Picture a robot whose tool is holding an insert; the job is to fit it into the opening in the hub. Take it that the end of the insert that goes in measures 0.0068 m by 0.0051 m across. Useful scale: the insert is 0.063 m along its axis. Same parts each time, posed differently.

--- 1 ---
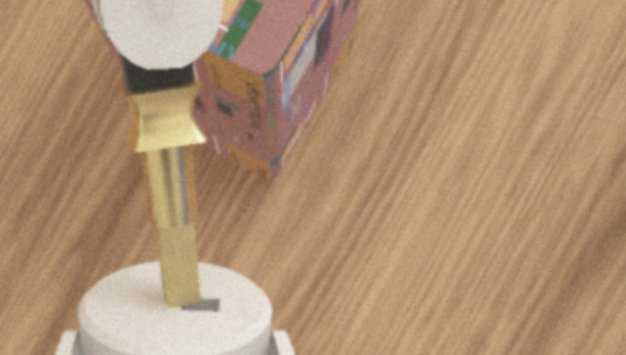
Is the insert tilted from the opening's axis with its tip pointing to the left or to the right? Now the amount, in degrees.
5° right
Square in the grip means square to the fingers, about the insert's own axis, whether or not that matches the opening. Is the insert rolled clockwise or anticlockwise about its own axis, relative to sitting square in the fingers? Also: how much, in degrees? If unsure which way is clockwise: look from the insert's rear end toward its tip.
0°

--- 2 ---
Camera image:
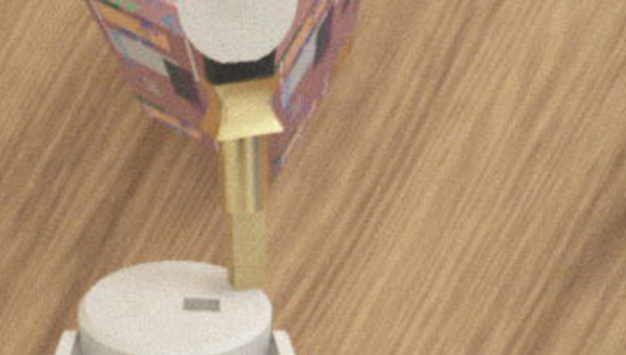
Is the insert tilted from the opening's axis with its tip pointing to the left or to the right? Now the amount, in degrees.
5° right
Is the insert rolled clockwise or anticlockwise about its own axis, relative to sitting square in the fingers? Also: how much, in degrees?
18° anticlockwise

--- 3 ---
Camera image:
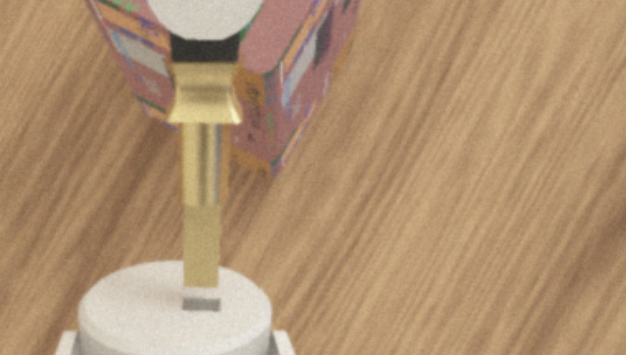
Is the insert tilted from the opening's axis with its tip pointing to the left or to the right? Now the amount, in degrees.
0°

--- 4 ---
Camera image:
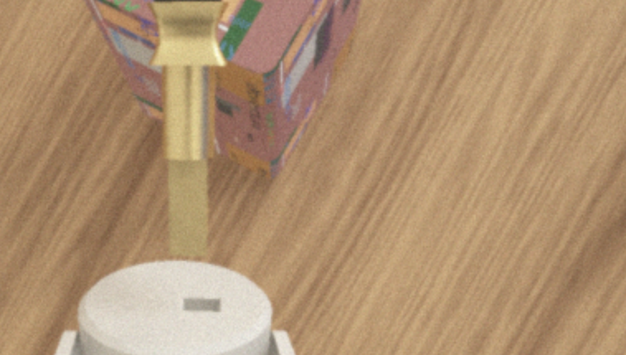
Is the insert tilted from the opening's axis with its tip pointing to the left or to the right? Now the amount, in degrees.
0°

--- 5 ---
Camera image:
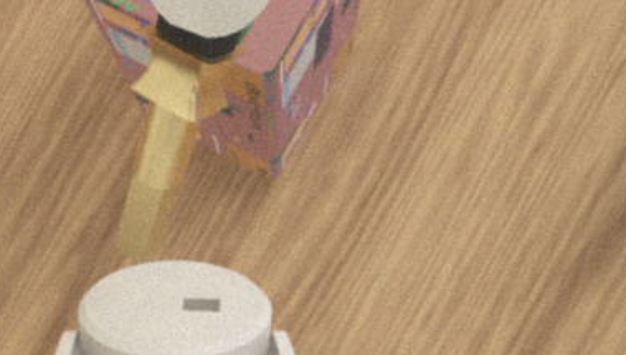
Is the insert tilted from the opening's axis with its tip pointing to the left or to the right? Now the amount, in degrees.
15° left

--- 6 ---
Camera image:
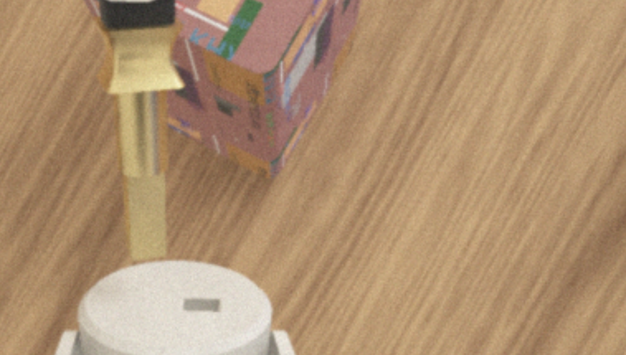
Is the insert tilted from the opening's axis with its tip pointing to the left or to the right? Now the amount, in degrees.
0°

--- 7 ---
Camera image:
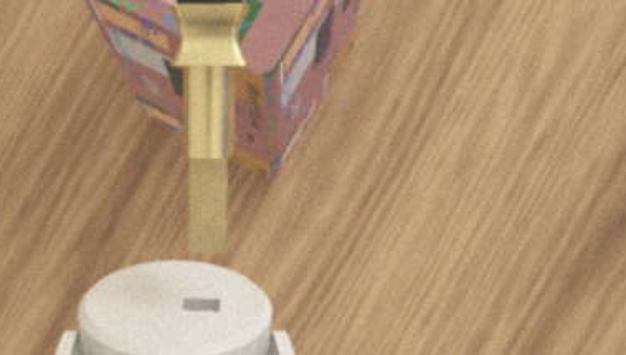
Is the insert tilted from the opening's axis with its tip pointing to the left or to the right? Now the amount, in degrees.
1° right

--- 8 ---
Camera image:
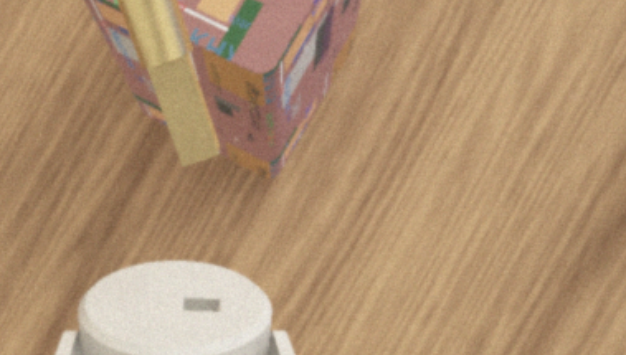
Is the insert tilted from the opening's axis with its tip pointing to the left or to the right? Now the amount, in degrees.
20° right
